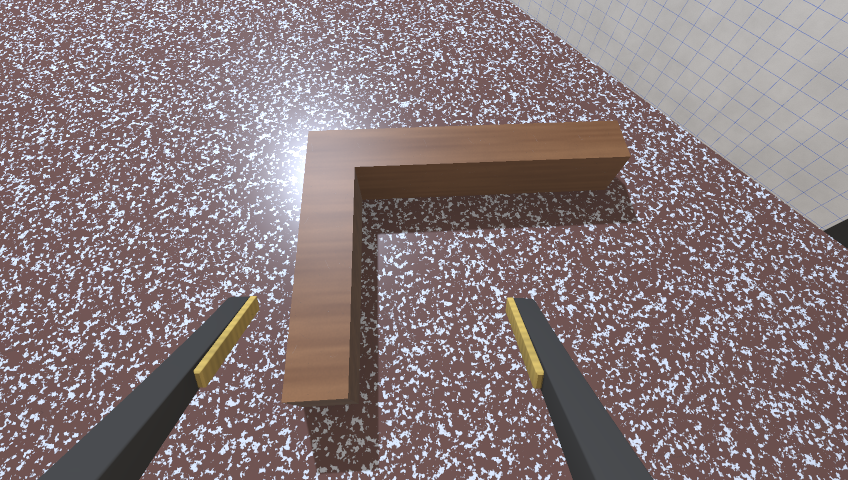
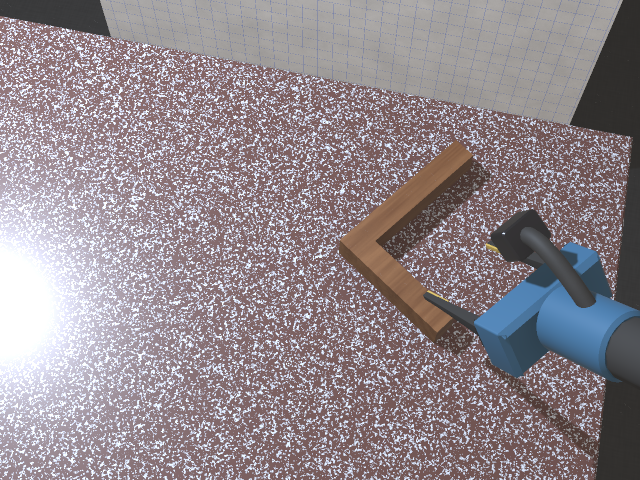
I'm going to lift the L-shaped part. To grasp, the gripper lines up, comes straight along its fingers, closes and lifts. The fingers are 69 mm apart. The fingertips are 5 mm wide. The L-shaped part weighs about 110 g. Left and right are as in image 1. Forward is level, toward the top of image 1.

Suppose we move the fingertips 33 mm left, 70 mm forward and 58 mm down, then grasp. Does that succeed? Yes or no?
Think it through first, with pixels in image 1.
Open fingertips: (261, 200) and (401, 202)
Their height above the table: 19 mm
Way in: clear.
The fingers overlap it by 19 mm from their tips.
Width at the pads: 24 mm
Once gripped, the pads press on it head-on.
Weight: about 110 g
Center of mass: (417, 203)
The pads can hold that.
Answer: Yes

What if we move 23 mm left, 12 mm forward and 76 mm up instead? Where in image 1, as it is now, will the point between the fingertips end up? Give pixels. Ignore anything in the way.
(135, 4)
